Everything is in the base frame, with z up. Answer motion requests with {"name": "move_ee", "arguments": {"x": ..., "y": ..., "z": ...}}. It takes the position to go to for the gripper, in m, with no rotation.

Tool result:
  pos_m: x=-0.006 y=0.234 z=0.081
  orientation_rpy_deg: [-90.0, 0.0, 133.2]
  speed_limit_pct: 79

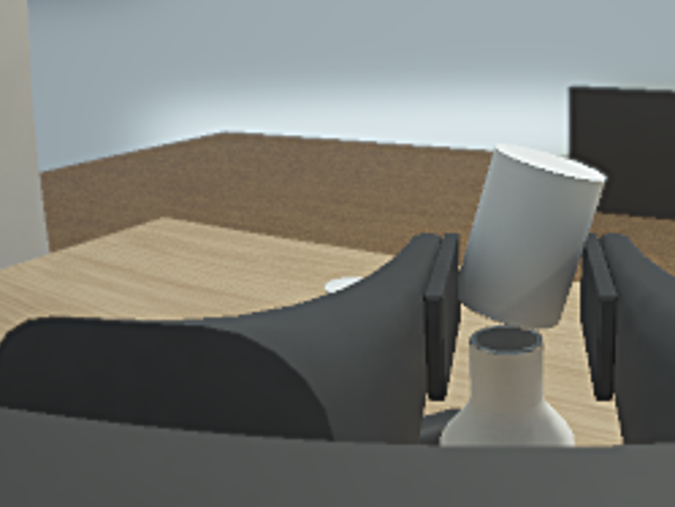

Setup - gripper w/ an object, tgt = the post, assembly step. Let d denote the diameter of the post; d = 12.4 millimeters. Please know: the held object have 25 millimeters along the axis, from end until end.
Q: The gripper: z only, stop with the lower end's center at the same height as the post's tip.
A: {"name": "move_ee", "arguments": {"x": -0.006, "y": 0.234, "z": 0.076}}
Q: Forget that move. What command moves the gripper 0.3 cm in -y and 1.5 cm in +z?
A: {"name": "move_ee", "arguments": {"x": -0.006, "y": 0.231, "z": 0.096}}
